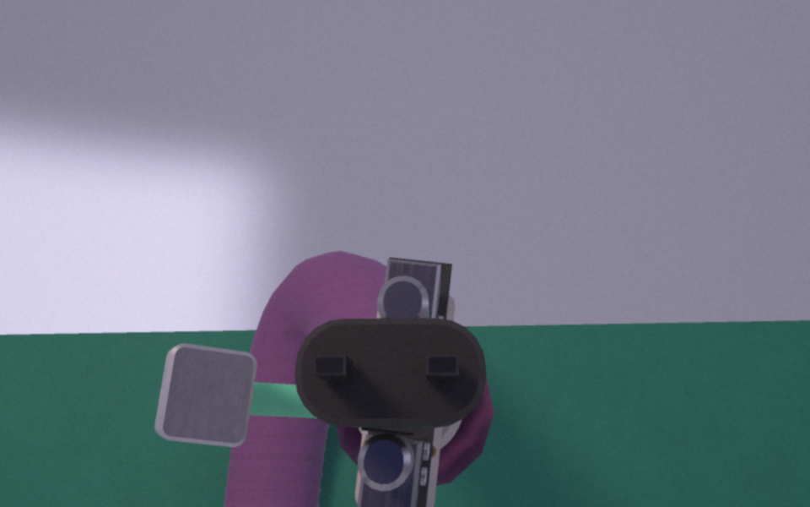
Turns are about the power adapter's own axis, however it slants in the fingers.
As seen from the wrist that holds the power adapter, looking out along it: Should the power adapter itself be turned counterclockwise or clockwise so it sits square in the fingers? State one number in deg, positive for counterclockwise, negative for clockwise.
7
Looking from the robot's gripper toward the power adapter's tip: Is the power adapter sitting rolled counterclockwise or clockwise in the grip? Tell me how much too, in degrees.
7° clockwise
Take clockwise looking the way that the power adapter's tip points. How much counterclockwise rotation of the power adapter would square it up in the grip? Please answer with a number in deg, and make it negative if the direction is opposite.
7
